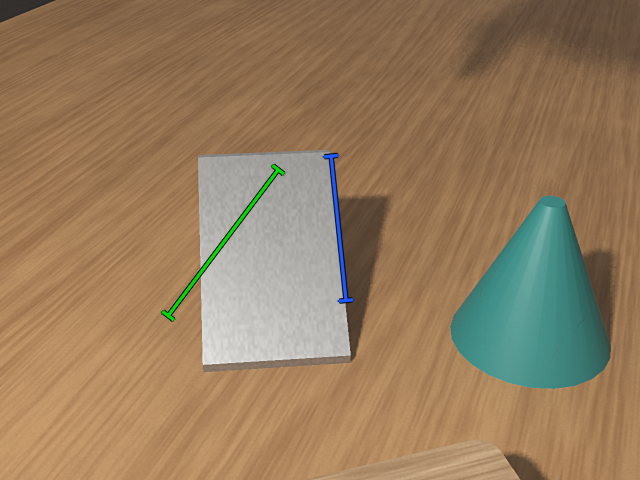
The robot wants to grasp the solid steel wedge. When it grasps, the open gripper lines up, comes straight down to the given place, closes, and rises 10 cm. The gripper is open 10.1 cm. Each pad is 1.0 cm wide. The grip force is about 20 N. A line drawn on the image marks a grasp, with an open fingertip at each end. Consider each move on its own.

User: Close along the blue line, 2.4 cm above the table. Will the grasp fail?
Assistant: Yes.

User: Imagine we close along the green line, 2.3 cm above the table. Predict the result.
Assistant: It slips out of the fingers as they lift.
